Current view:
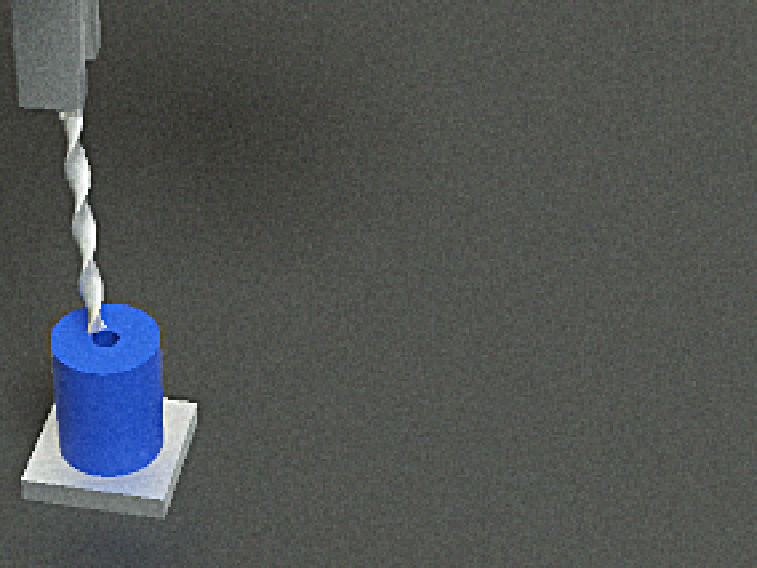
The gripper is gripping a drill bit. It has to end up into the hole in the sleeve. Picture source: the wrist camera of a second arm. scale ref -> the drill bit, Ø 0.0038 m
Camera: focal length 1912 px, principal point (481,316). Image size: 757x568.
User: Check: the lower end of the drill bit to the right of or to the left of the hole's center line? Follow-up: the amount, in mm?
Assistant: left, 1 mm

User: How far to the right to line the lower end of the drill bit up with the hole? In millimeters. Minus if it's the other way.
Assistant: 1

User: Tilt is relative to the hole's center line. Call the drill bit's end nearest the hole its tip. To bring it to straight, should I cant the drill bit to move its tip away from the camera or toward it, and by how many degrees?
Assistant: Tip away from the camera, 17°

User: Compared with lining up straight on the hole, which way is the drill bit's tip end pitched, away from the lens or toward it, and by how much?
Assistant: Toward the lens, 17°

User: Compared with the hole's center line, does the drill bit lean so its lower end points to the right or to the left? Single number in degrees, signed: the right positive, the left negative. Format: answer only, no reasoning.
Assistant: 3

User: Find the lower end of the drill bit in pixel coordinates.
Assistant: (95,329)

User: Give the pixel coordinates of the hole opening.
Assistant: (105,338)

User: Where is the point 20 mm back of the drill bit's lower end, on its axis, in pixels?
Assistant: (81,209)

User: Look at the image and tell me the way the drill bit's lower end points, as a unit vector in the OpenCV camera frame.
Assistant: [0.03, 0.91, 0.41]

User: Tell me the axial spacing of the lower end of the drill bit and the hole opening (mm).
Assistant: 2 mm

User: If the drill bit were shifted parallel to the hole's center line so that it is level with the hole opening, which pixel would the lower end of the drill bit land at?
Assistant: (96,337)
